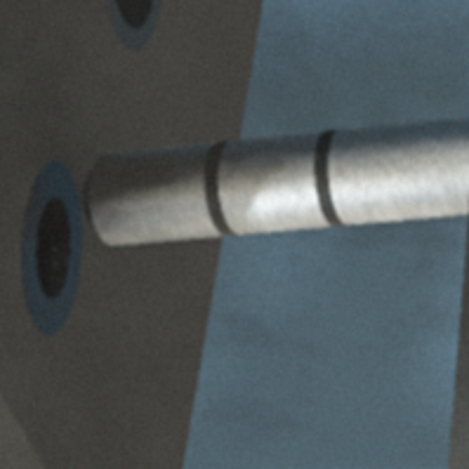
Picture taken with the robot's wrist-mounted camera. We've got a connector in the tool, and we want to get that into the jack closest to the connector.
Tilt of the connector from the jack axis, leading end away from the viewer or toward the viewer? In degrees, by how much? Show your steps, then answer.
If it were straight, the connector would be seen about 73° from end-on
It's seen about 63° from end-on
Its rear end leans 73 - 63 = 10° toward the viewer, so its leading end points away from the viewer
Final answer: Away, 10 degrees
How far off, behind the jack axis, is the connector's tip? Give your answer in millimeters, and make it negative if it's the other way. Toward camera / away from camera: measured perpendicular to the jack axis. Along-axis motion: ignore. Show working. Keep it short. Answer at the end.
Leading end at [98, 200], jack at [53, 247]
Gap along the axis ≈ 2.2 mm
Pushed straight in, it lands at [65, 200]
Its miss has a component of 11.1 px away from the viewer
Scale that way ≈ 5.02 px/mm
Offset = 11.1 / 5.02 = 2.2 mm
Final answer: 2.2
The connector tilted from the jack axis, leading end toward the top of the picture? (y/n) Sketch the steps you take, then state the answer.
Leading end at [98, 200]
20 mm back along its center line: [380, 173]
If it were straight, that would be at [391, 200]
The difference has a component of 25.5 px toward the top of the picture
At about 14.94 px/mm, that's 25.5 / 14.94 = 1.7 mm
Its rear end leans asin(1.7 / 20) = 5° that way, so its leading end points toward the bottom of the picture
Final answer: No
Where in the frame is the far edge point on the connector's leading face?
[113, 200]
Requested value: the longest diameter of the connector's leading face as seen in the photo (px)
65 px
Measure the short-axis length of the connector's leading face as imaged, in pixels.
31 px
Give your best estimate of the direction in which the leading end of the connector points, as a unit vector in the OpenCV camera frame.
[-0.98, 0.10, 0.16]
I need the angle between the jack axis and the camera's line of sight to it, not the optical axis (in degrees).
71 degrees
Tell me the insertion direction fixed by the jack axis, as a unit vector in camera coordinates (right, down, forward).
[-1.00, 0.00, 0.00]
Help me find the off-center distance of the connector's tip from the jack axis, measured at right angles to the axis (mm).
3.9 mm
